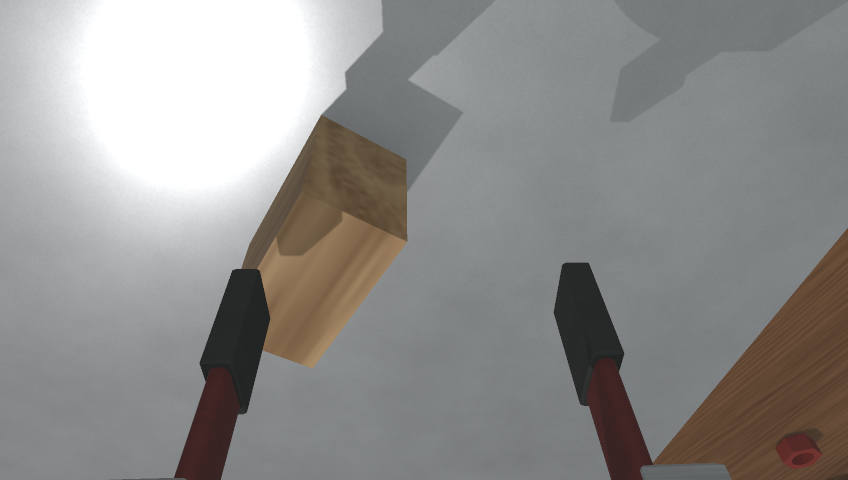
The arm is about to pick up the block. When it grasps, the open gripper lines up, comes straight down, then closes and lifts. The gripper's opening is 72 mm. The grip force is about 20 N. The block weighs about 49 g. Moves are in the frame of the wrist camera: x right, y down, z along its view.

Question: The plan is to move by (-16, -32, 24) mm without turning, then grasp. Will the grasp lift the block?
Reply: No
